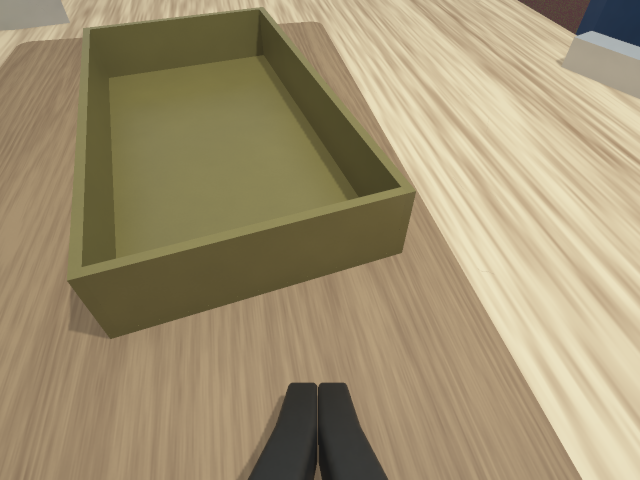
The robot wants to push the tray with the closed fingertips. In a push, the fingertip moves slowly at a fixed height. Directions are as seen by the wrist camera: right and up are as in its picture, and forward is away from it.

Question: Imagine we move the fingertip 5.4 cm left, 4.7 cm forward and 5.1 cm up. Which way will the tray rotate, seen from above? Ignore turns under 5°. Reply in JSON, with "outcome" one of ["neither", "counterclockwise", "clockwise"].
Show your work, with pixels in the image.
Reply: The push goes from (317, 402) to (191, 238).
In the image, it goes mostly up.
The center of mass is at (214, 130). Projected to the push's height, it's at (215, 136).
The push's line passes left of the center of mass.
Pushing up, left of the center of mass, turns it clockwise.
Answer: {"outcome": "clockwise"}

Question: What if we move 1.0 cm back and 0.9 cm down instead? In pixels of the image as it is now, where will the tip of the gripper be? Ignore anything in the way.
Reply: (317, 449)
